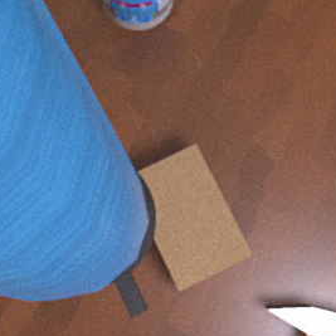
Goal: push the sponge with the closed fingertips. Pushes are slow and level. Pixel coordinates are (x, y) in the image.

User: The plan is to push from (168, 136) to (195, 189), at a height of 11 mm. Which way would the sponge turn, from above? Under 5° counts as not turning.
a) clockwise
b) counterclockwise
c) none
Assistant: a

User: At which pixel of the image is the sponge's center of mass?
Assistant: (186, 216)
